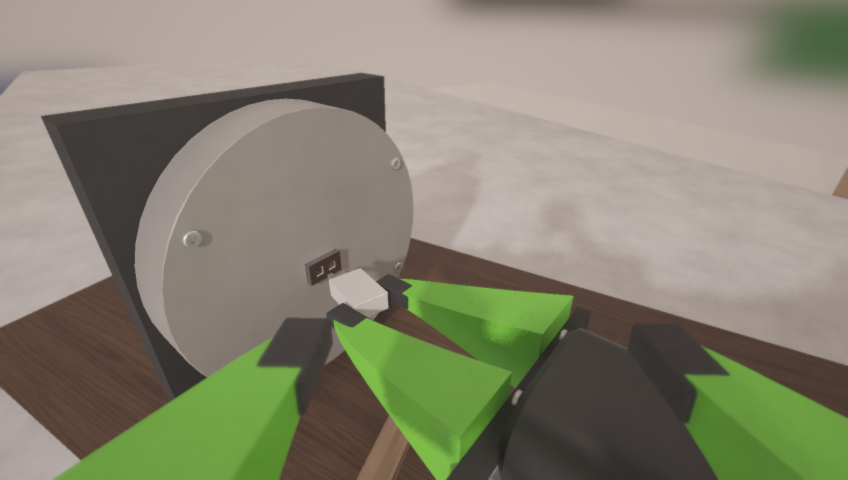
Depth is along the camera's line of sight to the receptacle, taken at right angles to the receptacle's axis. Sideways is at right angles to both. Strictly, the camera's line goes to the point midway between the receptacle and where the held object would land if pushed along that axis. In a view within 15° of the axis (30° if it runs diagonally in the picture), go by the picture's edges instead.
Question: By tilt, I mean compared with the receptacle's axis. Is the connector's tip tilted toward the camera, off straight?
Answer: No.
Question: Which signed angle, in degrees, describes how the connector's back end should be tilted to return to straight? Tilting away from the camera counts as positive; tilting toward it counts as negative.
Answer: +11°
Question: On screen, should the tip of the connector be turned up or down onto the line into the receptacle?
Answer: down
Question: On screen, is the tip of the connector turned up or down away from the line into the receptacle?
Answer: up
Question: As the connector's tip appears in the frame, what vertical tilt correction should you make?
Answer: Tip tilted down
